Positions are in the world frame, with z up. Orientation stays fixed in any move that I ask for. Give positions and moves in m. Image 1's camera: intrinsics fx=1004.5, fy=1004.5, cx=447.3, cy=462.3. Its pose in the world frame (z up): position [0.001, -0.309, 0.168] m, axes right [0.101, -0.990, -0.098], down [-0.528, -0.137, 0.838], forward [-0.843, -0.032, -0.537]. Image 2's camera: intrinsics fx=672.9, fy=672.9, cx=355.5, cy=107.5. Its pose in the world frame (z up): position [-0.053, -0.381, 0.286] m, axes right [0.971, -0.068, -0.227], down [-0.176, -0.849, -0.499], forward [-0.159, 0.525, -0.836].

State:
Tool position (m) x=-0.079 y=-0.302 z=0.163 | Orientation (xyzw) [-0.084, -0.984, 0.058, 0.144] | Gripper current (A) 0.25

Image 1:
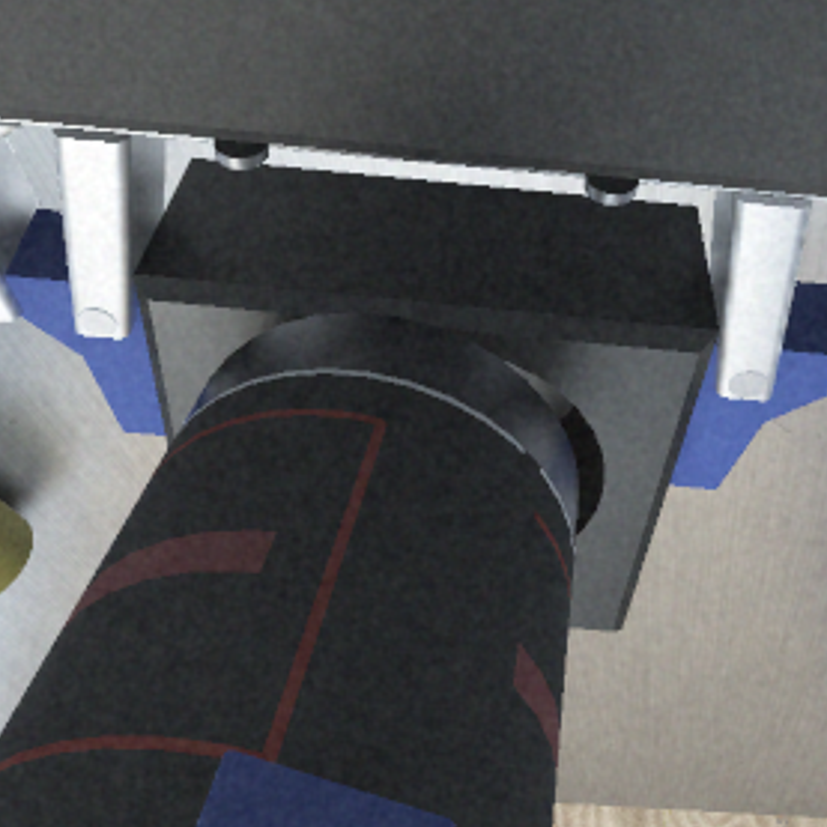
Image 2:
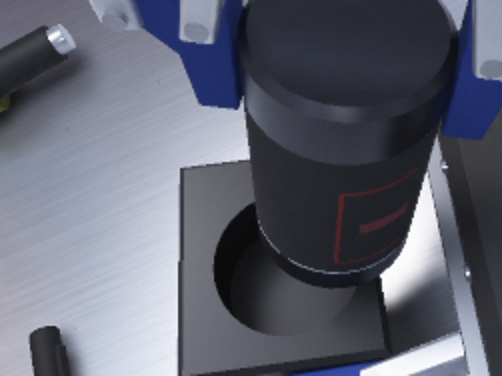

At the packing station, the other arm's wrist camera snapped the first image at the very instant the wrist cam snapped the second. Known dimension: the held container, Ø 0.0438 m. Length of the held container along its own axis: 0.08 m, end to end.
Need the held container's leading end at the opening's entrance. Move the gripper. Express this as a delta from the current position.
x=-0.018 y=-0.006 z=-0.011
